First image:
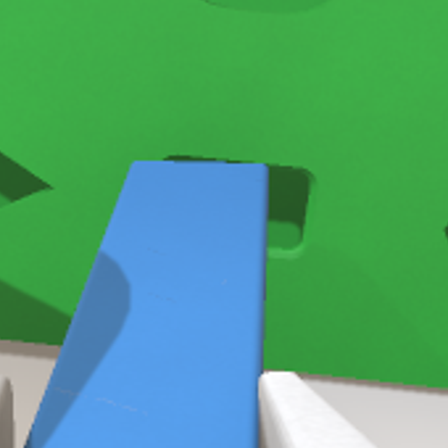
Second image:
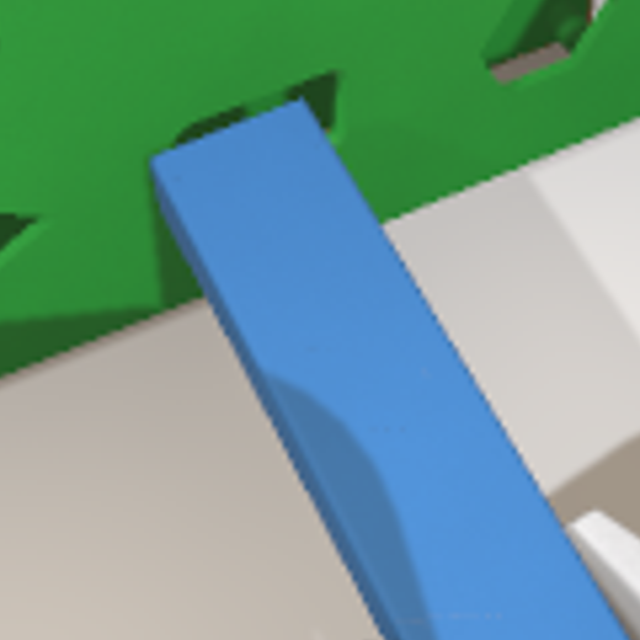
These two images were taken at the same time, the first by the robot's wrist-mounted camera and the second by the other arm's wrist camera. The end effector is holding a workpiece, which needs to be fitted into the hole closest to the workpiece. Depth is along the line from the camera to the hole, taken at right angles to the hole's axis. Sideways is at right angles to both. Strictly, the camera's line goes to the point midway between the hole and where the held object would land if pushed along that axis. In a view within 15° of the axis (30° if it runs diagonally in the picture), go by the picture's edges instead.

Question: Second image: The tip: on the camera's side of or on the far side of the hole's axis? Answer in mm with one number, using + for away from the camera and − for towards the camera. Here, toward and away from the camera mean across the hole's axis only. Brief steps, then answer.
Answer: The second image: tip at (231, 154), hole at (262, 138)
The first image: tip at (199, 195), hole at (233, 207)
Let g be the gap along the axis, d the offset away from the second image's camera, and s the offset to the right in the second image
s ≈ -4.1 mm
In the second image it looks -0.7 mm out along the axis: 0.79 g + 0.61 d + 0.01 s = -0.7
In the first image it looks -2.2 mm out along the axis: 0.36 g + 0.92 d - 0.17 s = -2.2
Solving: g = 2.3 mm, d = -4.0 mm
Answer: -4.0
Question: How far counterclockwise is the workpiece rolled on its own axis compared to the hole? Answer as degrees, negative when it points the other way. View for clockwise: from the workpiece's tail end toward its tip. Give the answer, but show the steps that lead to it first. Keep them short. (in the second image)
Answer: Across its tip, its midline runs from (157, 183) to (304, 125)
Matched to the hole, that would run from (156, 177) to (304, 131)
So it's rolled about 6° counterclockwise
Answer: 6
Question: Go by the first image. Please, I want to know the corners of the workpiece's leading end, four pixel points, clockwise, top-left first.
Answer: (134, 162), (265, 165), (264, 228), (135, 224)
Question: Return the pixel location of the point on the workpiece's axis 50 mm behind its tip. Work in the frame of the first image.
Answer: (168, 355)
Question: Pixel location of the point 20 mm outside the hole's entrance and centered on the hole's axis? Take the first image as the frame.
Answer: (239, 261)
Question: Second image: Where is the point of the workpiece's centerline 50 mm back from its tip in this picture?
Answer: (411, 474)
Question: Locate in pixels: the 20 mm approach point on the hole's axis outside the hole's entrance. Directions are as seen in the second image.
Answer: (341, 249)
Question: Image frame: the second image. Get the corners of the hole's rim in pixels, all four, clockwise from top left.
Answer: (179, 134), (341, 72), (339, 143), (183, 204)
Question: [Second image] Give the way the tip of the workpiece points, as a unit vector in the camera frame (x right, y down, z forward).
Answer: [-0.36, -0.68, 0.64]
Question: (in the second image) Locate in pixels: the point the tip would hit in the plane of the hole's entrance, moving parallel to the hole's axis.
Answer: (222, 141)
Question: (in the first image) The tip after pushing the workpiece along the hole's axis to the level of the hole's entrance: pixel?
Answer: (199, 190)
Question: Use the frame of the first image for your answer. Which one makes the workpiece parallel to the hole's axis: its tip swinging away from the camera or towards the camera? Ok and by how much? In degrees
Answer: Towards, 1 deg
